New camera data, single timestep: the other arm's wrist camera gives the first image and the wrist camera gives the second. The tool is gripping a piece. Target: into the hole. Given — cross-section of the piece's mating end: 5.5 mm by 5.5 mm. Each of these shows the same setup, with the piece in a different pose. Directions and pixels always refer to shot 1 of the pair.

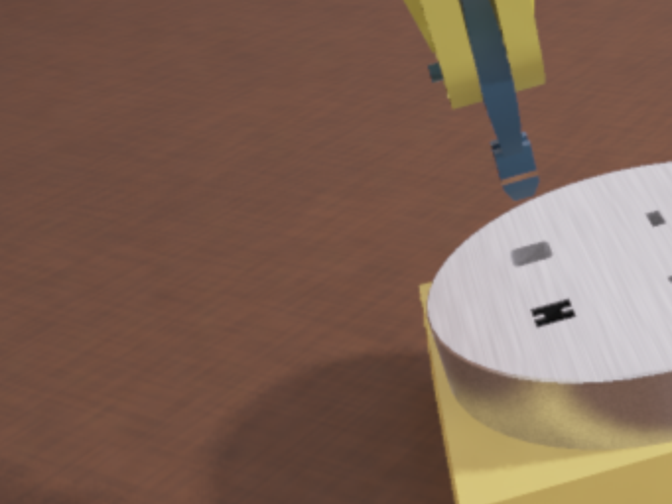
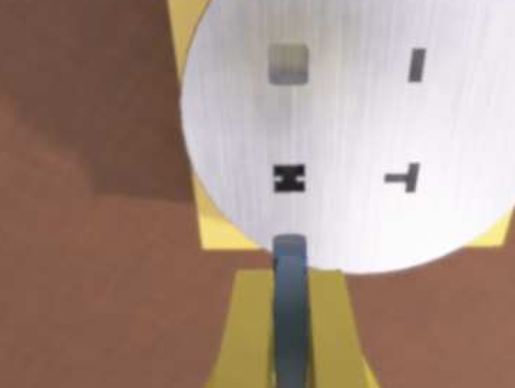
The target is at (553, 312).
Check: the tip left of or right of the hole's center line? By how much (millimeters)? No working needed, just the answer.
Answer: 0.0 mm
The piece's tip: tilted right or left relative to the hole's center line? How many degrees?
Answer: 0.0°
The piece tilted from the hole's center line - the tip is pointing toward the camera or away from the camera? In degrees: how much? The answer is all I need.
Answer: 0.0°
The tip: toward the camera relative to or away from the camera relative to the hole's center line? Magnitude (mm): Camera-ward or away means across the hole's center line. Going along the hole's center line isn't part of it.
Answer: 0.3 mm toward
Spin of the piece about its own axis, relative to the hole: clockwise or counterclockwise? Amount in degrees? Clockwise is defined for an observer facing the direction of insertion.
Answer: 0.0°
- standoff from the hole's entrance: 21.0 mm

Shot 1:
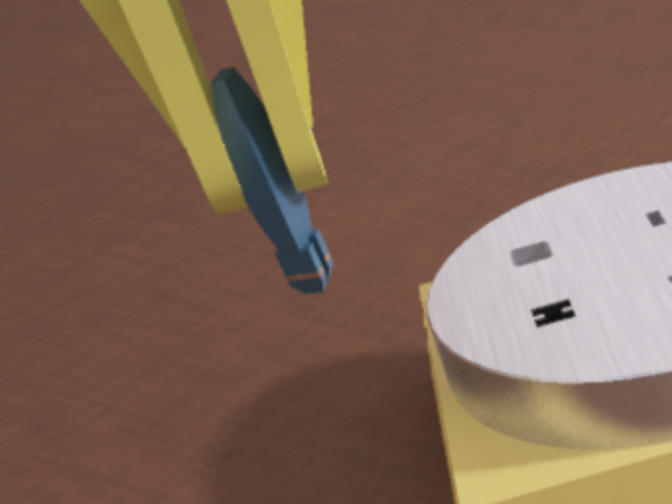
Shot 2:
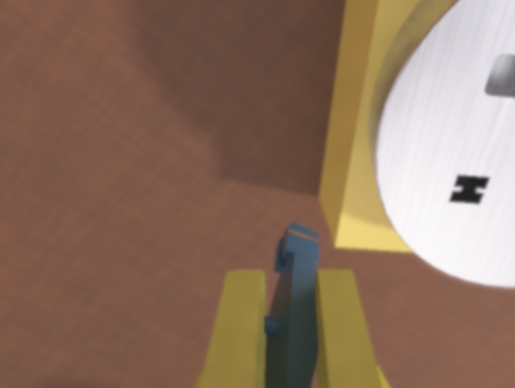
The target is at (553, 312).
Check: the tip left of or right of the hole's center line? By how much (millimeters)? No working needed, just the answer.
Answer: 34.5 mm left
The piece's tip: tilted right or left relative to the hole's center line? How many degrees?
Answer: 1.9° right
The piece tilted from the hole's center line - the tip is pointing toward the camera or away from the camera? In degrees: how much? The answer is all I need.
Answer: 5.0° away
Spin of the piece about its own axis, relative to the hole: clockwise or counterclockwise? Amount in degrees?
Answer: 19.2° clockwise
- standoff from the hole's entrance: 15.9 mm

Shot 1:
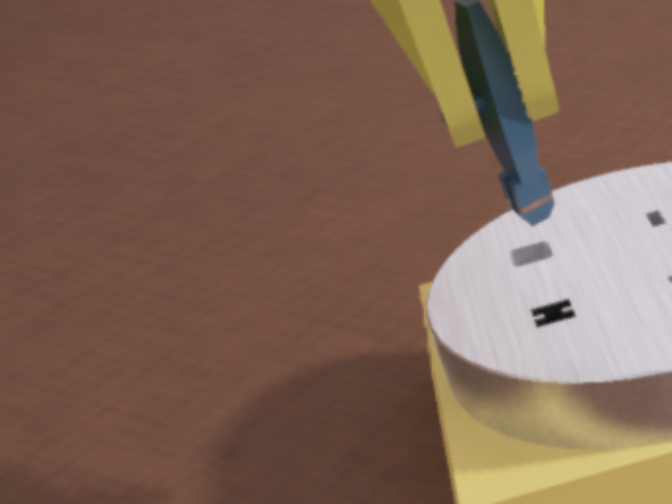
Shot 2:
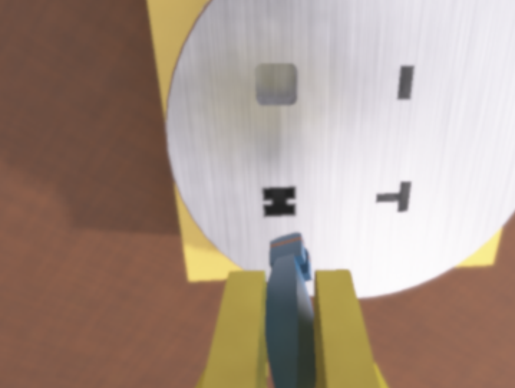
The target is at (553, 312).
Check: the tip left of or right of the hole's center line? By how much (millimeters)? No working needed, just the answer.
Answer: 1.0 mm right
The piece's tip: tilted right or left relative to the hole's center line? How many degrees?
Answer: 3.4° right
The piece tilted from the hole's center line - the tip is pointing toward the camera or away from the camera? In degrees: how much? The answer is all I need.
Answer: 4.6° away
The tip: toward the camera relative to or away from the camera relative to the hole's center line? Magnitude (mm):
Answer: 0.9 mm away
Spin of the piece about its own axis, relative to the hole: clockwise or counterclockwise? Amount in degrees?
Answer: 17.8° counterclockwise
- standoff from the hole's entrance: 16.1 mm

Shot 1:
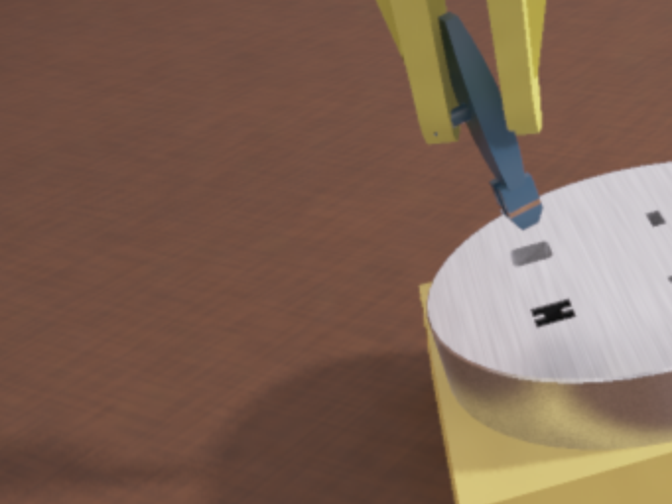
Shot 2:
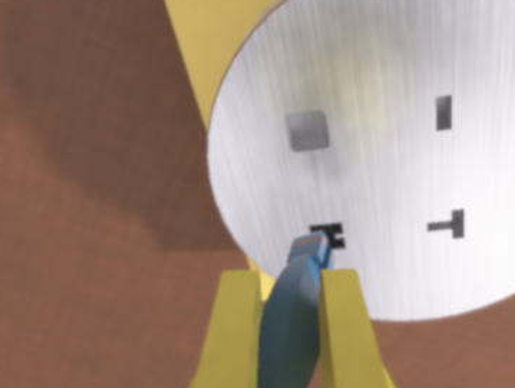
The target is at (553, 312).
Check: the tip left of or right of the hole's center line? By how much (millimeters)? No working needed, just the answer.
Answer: 0.5 mm left
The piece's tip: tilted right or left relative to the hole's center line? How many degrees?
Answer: 6.5° right
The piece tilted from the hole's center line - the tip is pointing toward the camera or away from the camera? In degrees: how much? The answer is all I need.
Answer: 0.1° away
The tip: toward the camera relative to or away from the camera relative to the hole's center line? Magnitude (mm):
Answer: 8.8 mm away
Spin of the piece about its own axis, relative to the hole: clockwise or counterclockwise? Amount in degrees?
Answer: 13.1° counterclockwise
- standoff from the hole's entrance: 12.2 mm

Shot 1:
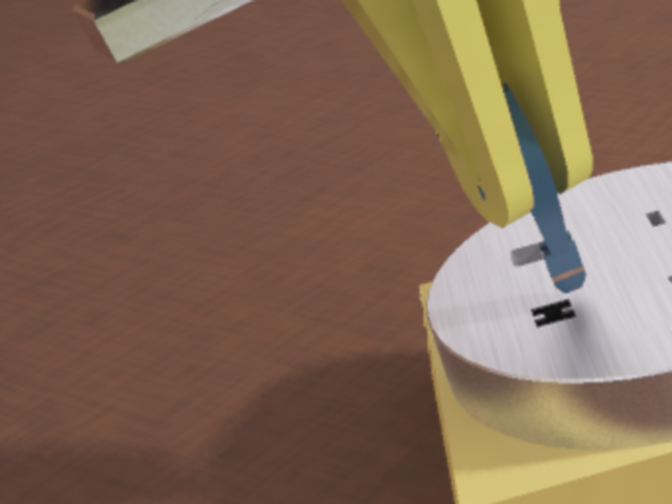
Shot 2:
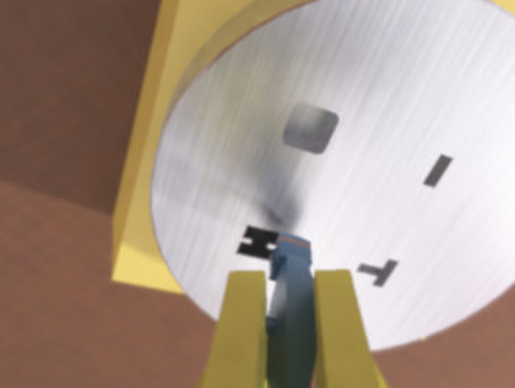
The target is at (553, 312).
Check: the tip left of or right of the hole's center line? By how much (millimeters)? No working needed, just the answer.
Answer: 4.0 mm right
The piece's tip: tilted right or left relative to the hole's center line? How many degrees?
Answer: 5.4° right
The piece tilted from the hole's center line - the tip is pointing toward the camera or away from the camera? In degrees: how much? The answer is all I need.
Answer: 0.2° away
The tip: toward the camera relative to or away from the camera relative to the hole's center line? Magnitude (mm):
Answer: 3.8 mm away
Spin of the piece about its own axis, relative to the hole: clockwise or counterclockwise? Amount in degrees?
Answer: 1.7° counterclockwise
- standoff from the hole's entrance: 1.8 mm

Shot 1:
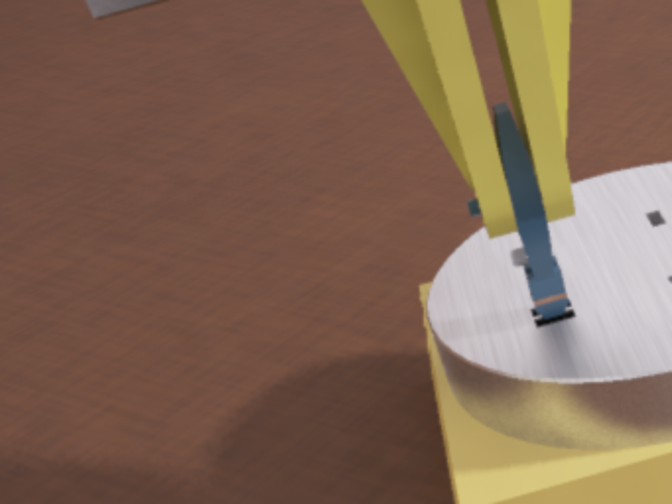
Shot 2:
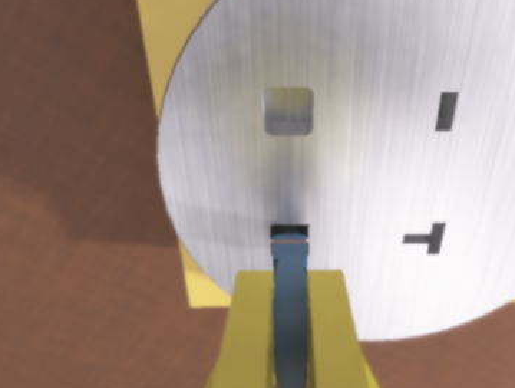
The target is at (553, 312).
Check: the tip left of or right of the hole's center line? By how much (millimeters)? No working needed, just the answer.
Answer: 0.0 mm
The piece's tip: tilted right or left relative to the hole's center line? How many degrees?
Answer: 0.0°
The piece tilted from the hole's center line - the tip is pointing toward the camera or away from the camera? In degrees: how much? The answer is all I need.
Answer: 0.0°
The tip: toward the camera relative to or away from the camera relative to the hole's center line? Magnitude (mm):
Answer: 0.0 mm
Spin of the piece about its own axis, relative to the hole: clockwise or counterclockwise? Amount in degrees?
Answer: 0.0°
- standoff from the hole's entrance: 0.2 mm
